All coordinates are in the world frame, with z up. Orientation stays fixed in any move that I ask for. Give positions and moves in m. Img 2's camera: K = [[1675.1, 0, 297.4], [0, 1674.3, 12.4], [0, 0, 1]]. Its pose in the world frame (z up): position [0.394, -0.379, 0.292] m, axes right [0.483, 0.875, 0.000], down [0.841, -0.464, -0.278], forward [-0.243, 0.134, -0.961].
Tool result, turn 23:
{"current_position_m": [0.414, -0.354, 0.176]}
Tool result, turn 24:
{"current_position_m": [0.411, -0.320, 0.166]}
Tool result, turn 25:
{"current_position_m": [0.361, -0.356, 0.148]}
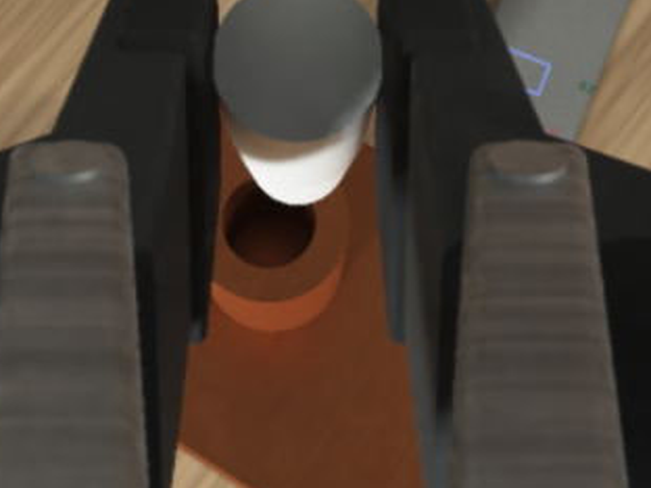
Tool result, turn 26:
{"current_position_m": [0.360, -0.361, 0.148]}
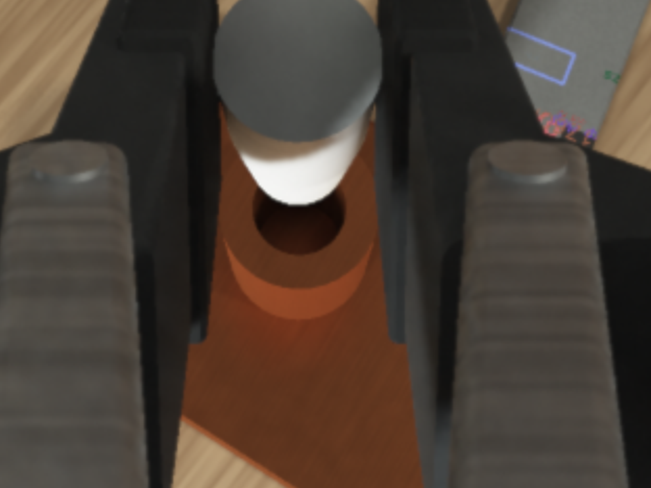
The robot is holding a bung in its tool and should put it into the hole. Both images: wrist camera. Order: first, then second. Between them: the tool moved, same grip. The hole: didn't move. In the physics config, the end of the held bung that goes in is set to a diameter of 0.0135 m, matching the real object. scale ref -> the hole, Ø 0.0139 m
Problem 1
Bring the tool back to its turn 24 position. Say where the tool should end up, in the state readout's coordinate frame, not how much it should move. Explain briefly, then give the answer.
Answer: Now at [0.360, -0.361, 0.148]
Move by [0.051, 0.041, 0.018]
x: 0.360 + 0.051 = 0.411
y: -0.361 + 0.041 = -0.320
z: 0.148 + 0.018 = 0.166
So: [0.411, -0.320, 0.166]
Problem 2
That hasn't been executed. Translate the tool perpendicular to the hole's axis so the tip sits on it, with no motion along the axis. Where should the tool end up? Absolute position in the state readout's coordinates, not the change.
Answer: [0.354, -0.358, 0.148]
